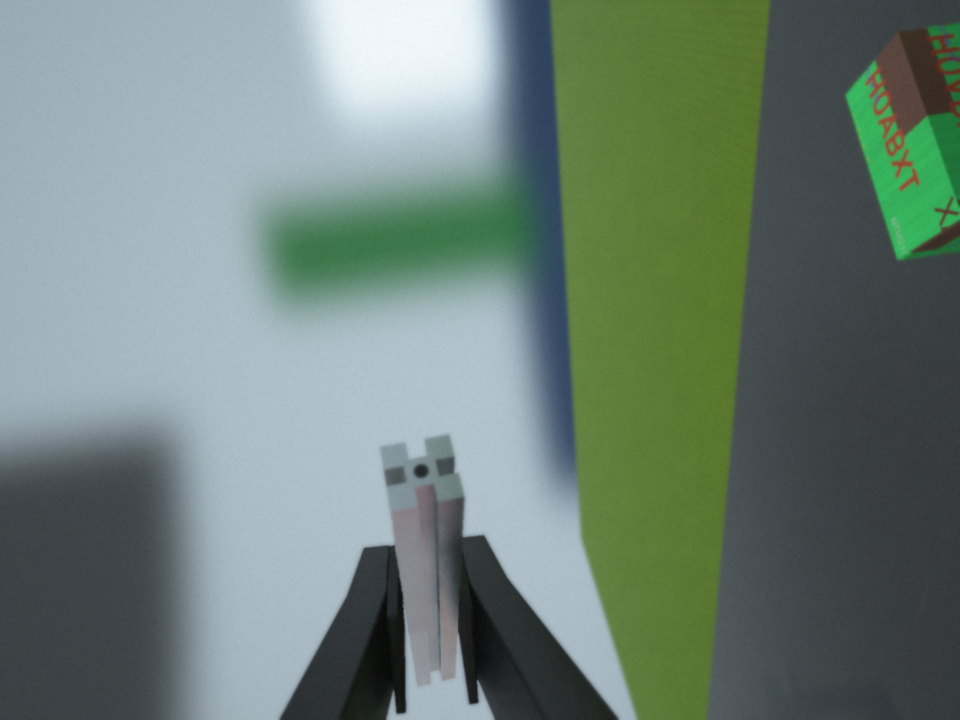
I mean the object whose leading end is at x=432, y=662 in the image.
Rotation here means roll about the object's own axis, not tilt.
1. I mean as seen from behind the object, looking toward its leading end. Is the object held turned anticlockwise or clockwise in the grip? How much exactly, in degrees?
Anticlockwise, 6°

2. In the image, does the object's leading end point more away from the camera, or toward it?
Away

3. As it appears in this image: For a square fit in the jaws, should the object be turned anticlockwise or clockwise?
Clockwise
